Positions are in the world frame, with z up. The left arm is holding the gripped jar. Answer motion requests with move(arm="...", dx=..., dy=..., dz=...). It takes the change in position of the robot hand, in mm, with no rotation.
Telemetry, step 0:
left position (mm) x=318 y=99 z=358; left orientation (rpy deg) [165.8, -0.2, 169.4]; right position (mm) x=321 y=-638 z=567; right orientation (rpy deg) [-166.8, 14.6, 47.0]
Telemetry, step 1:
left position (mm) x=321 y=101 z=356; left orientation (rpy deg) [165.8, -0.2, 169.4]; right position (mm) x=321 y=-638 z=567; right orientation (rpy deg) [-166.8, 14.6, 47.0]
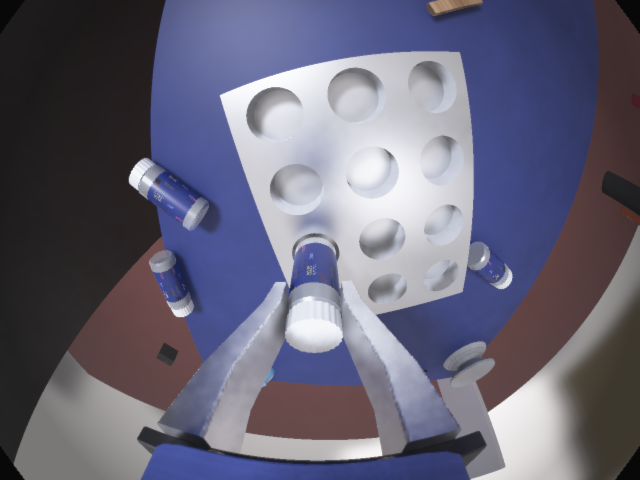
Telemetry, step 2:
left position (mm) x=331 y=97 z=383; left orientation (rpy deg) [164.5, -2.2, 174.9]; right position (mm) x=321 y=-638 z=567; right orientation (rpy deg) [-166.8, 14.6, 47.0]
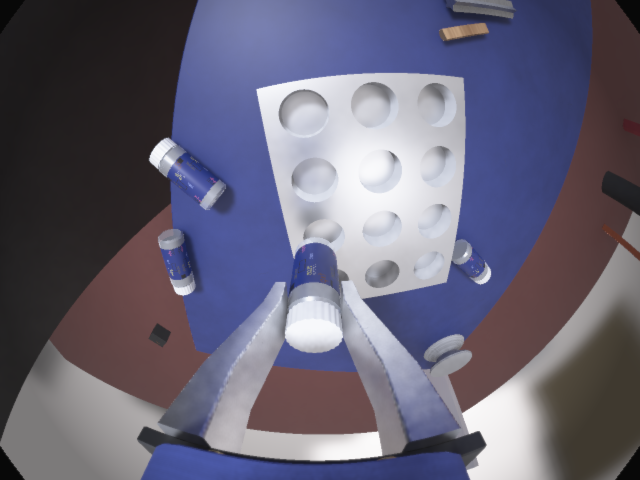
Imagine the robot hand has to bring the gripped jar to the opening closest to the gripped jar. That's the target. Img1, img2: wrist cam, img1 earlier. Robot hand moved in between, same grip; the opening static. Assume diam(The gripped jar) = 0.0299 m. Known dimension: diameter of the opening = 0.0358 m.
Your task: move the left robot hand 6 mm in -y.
move(arm="left", dx=0, dy=-6, dz=0)
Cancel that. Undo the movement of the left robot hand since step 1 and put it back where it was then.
move(arm="left", dx=-10, dy=4, dz=-27)
